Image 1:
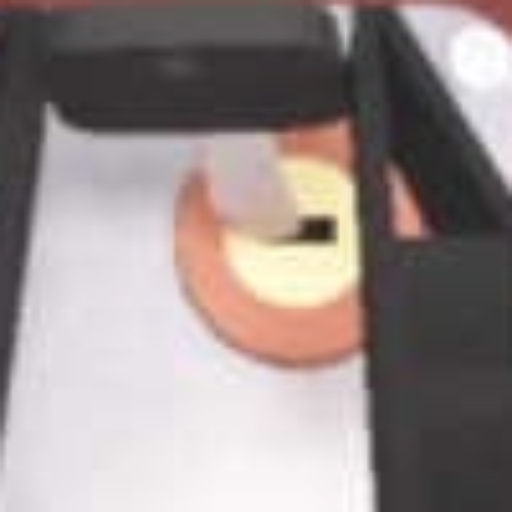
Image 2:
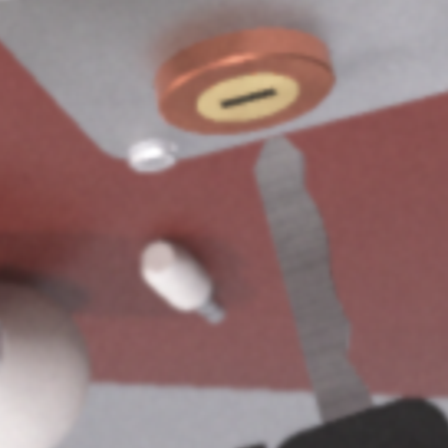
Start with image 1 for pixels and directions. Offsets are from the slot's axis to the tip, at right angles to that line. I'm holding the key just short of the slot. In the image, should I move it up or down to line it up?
up
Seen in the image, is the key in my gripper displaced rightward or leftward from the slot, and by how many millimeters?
Leftward, 2.5 mm
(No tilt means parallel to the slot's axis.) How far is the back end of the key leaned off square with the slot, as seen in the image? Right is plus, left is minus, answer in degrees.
-4°
